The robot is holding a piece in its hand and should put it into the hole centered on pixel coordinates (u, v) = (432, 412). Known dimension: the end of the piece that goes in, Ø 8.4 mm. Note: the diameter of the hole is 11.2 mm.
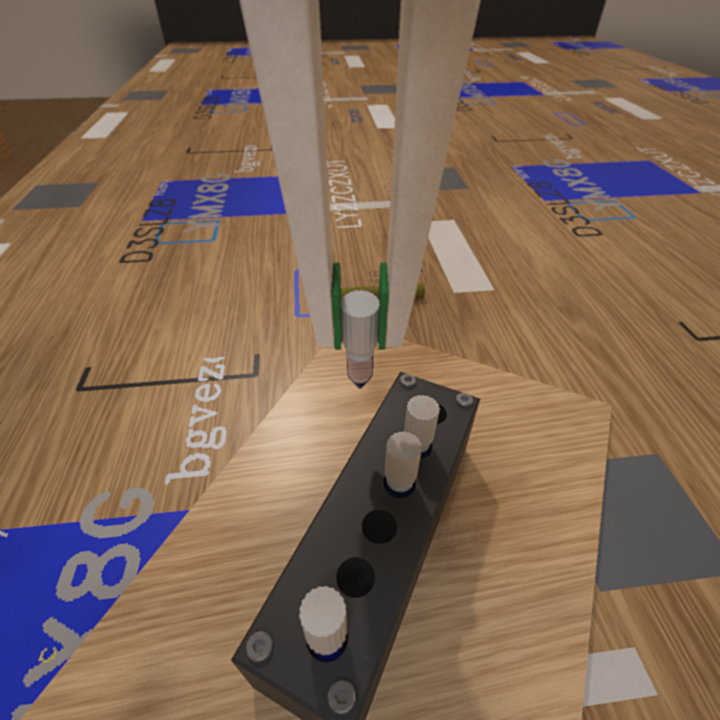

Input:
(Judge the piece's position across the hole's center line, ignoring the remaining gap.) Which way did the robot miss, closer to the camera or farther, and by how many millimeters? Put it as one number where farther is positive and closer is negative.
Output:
-11.5 mm

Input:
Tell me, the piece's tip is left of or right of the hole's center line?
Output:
Left

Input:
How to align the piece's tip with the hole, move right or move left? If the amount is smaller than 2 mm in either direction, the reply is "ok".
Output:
Right

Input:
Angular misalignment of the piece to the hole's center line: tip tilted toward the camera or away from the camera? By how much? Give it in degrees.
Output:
Away, 7°

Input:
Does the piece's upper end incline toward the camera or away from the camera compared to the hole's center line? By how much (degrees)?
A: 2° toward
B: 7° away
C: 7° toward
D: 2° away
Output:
C
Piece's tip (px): (359, 386)
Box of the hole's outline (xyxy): [417, 401, 447, 424]
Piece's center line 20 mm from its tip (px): (359, 347)
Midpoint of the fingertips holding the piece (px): (359, 334)
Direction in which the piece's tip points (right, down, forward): [0.00, 0.63, 0.78]
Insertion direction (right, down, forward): [0.00, 0.72, 0.69]
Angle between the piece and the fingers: 0°
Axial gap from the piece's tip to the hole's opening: 23.5 mm
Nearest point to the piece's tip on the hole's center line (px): (440, 369)
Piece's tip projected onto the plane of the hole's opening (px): (359, 429)
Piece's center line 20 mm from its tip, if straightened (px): (360, 341)
